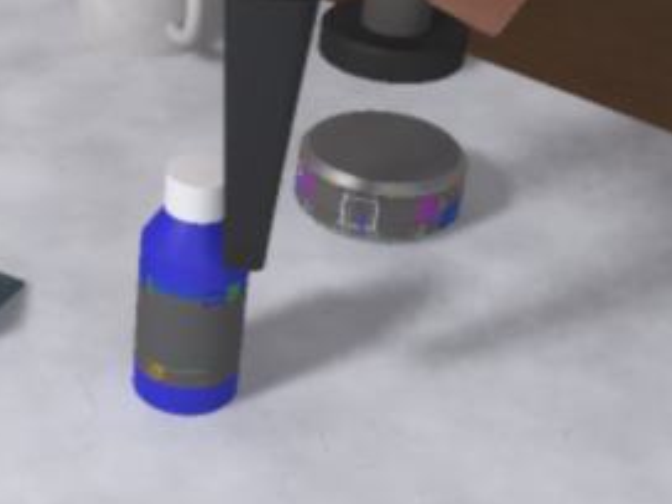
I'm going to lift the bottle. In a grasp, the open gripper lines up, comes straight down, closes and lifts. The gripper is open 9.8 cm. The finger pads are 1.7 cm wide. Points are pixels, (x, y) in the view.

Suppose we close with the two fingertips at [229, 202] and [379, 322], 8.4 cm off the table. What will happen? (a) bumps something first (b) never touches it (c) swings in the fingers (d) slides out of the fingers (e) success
a
